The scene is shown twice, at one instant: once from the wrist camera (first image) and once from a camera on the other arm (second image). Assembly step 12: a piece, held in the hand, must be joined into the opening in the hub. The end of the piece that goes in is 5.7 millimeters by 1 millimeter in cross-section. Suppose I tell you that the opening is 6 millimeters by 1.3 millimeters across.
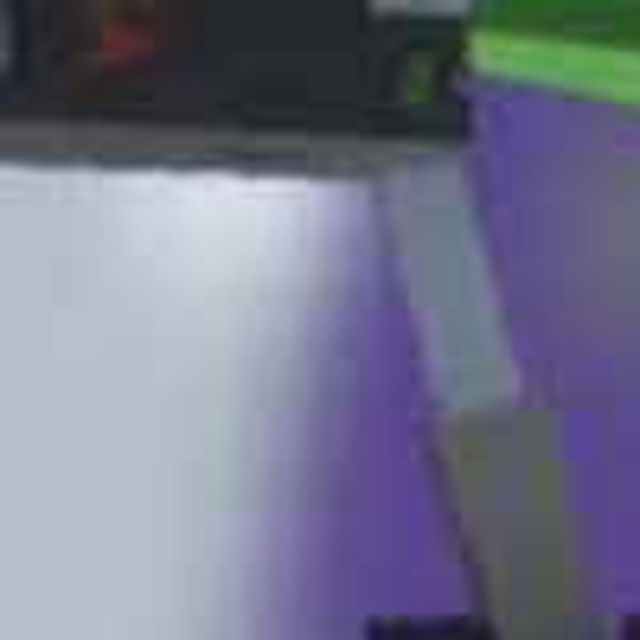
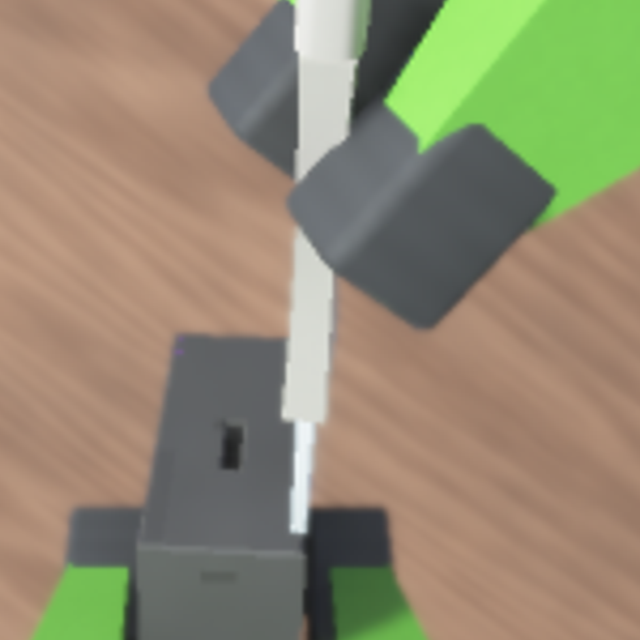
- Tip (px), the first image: (414, 170)
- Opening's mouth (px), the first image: (252, 155)
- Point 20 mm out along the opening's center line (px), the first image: (257, 468)
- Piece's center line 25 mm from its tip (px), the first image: (522, 556)
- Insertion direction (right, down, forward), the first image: [-0.02, -1.00, 0.09]
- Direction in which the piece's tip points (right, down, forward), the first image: [-0.27, -0.96, 0.02]
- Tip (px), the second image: (301, 502)
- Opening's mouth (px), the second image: (233, 444)
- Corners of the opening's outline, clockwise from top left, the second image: (228, 422), (243, 423), (239, 468), (223, 467)
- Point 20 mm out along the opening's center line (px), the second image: (236, 233)
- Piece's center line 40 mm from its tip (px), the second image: (330, 81)
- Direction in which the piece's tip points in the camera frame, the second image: [0.00, 0.66, 0.75]
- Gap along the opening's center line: 2 mm
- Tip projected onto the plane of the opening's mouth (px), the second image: (300, 520)
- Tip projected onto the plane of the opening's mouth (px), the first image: (413, 142)

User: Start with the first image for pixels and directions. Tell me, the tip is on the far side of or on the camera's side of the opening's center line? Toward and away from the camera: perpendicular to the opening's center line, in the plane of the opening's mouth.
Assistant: Camera's side

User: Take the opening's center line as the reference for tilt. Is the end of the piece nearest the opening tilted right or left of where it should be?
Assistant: left

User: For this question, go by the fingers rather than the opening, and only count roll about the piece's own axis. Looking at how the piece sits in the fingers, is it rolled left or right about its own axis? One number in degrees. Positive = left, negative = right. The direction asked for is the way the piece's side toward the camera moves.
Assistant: -26

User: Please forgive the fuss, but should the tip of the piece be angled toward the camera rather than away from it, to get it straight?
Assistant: No

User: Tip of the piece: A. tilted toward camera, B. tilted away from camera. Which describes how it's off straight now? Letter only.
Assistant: A

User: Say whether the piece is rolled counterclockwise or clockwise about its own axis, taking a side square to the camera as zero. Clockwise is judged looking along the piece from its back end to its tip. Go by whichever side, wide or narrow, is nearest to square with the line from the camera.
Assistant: Clockwise

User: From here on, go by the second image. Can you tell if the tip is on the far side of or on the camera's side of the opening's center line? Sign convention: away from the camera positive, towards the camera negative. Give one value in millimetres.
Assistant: -9

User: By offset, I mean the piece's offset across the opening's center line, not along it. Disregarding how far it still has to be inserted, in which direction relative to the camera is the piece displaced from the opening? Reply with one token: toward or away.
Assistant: toward

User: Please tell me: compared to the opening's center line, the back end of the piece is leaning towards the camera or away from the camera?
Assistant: Towards

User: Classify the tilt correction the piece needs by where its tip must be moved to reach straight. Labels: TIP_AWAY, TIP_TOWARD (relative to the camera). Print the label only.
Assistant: TIP_TOWARD
